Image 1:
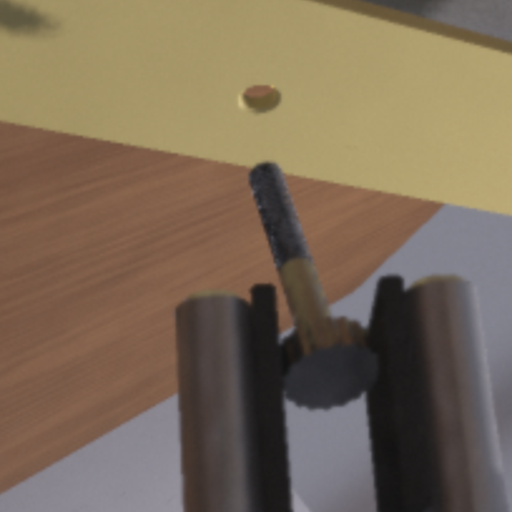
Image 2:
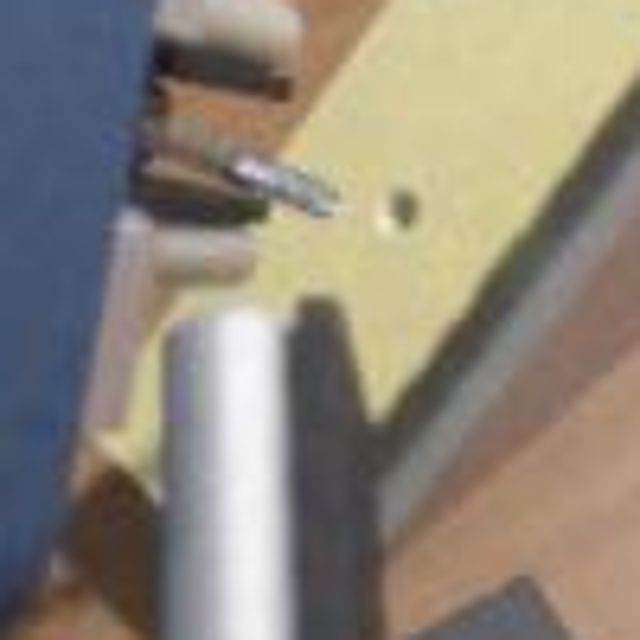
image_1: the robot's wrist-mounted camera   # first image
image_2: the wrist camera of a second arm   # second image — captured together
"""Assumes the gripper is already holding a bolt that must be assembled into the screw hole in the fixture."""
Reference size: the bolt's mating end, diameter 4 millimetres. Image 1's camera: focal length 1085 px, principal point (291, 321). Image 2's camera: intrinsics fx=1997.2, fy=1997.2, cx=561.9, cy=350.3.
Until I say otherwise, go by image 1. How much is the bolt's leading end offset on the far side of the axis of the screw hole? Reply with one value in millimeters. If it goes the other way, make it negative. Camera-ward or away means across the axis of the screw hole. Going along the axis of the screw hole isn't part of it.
-2
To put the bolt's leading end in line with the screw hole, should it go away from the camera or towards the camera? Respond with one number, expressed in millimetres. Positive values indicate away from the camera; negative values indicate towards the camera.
2
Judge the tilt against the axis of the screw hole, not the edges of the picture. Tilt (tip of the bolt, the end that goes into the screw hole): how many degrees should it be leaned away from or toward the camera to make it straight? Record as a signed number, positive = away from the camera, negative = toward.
-13.4°
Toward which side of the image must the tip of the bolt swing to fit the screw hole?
Right
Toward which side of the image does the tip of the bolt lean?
Left
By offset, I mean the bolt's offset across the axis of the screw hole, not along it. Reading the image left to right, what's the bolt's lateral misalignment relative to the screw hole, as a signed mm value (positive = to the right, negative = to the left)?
-1 mm
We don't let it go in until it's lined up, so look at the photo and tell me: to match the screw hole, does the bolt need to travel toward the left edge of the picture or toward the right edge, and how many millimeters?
Toward the right edge, 1 mm
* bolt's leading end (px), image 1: (264, 174)
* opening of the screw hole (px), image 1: (259, 99)
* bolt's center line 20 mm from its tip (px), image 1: (306, 299)
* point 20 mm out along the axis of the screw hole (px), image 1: (281, 239)
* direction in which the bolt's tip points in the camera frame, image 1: [-0.22, -0.72, 0.66]
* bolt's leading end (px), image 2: (327, 201)
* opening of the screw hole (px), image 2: (399, 211)
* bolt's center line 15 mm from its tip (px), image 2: (226, 161)
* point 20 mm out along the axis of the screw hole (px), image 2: (307, 187)
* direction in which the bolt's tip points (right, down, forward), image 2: [0.57, 0.20, 0.80]
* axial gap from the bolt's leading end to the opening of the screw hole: 12 mm
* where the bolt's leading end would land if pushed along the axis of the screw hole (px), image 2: (382, 215)
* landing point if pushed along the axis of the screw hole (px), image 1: (252, 89)
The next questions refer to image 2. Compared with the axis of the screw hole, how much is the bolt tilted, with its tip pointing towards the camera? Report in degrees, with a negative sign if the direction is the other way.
14.0
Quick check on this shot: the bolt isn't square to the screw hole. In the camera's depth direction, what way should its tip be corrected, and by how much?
Away from the camera, 14.0°
